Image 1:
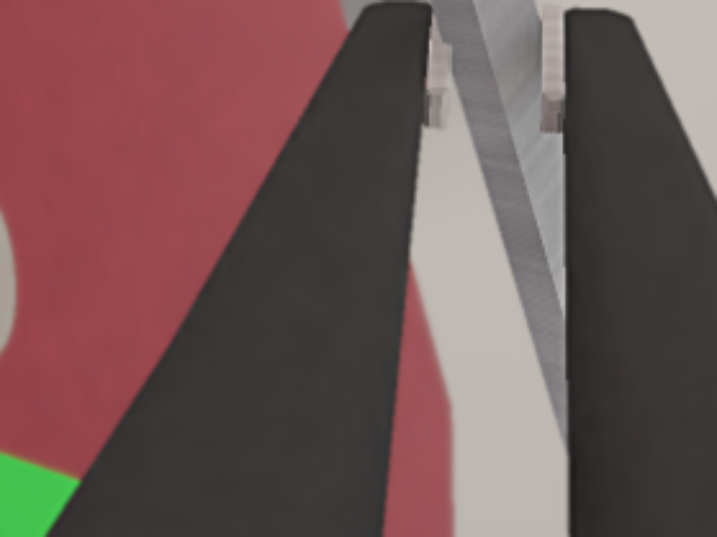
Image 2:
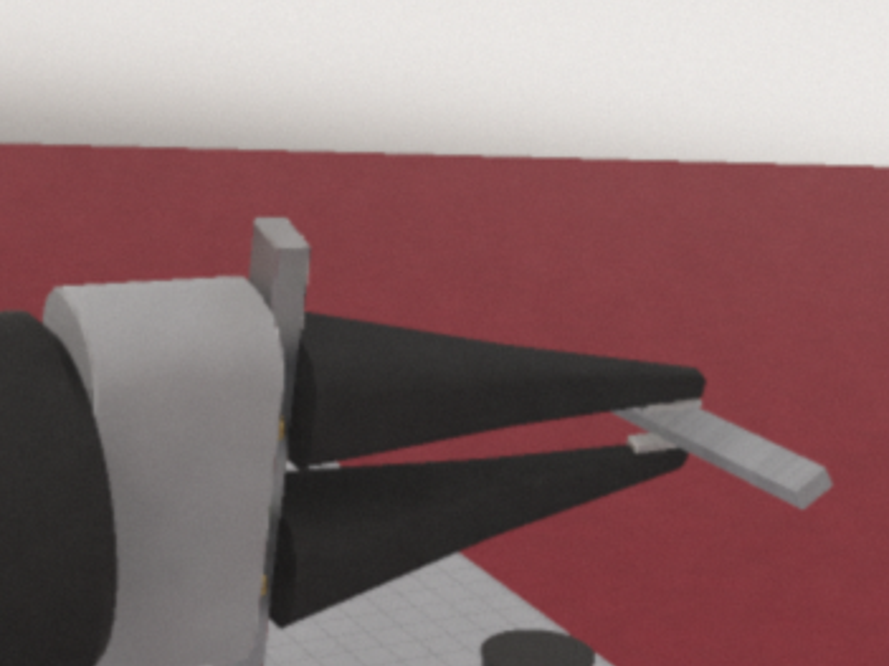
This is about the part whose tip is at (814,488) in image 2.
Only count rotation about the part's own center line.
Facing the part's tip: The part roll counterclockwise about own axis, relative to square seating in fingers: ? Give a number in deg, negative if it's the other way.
29.6
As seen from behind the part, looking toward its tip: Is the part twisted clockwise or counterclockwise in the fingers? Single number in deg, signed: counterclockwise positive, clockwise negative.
-29.6
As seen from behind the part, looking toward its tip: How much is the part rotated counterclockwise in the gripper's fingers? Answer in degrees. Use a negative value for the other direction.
-29.6
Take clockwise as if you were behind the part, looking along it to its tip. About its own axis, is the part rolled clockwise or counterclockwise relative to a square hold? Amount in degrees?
29.6° clockwise
